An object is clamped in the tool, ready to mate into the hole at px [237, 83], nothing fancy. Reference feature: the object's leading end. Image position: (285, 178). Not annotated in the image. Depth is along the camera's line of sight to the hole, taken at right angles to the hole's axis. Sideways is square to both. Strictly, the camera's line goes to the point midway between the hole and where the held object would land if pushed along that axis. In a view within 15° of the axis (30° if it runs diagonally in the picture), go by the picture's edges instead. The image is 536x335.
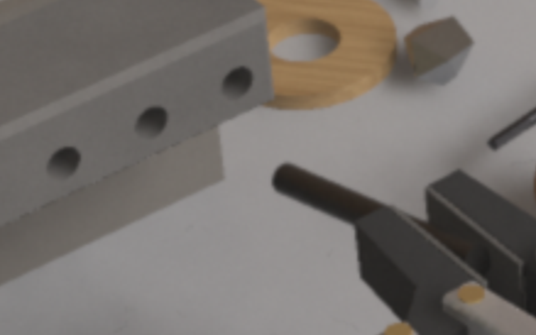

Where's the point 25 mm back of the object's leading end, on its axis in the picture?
(366, 213)

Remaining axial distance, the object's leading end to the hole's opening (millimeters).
29.3 mm

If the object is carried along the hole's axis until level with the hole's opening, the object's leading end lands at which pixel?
(199, 104)

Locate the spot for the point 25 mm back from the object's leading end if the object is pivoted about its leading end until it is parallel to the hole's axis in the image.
(362, 244)

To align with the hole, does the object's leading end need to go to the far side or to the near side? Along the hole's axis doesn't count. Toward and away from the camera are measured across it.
Far side

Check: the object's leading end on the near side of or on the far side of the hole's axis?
Near side

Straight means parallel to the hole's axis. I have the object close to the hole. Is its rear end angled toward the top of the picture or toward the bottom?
Top

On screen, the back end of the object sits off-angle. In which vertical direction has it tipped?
Up

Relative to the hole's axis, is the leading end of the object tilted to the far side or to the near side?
Far side

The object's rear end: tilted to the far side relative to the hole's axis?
No

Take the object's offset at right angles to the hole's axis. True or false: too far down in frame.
True
